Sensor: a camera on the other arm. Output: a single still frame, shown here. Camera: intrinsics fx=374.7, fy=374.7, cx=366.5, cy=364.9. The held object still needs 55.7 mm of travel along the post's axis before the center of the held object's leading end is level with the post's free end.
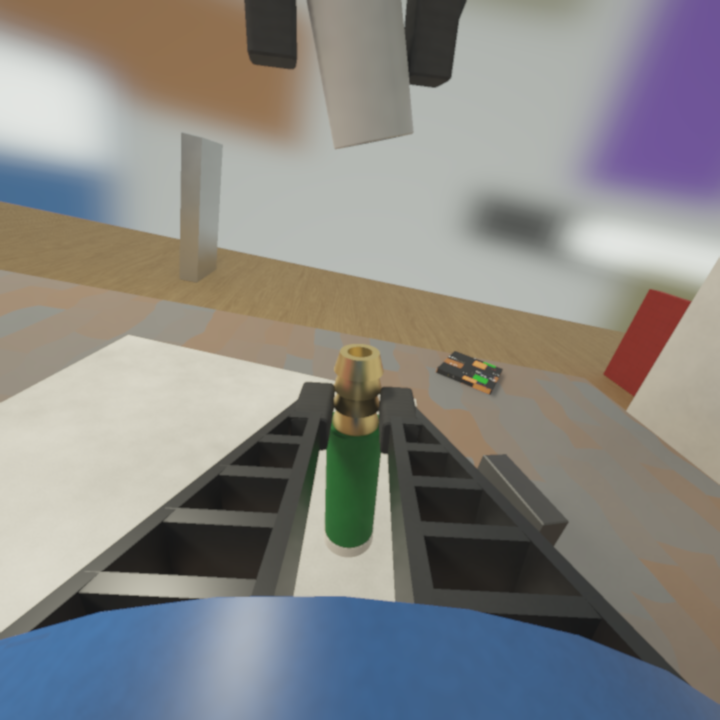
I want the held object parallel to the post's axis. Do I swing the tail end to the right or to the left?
Right

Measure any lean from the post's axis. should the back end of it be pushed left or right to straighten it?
right

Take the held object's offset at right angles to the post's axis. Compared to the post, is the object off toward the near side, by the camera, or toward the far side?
Toward the far side, 2.8 mm.

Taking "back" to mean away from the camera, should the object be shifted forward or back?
forward

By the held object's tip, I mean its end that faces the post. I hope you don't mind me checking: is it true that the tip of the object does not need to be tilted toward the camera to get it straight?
No

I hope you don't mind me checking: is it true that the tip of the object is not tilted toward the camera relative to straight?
Yes

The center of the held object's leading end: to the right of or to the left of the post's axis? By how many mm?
Right, 0.1 mm
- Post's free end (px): (360, 351)
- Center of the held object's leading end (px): (373, 141)
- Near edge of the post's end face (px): (359, 360)
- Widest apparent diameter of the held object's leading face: 81 px
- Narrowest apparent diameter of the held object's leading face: 1 px
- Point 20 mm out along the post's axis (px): (364, 287)
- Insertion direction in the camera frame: [-0.07, 0.89, 0.45]
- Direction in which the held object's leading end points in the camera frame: [0.17, 0.85, 0.49]
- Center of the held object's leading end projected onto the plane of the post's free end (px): (360, 348)
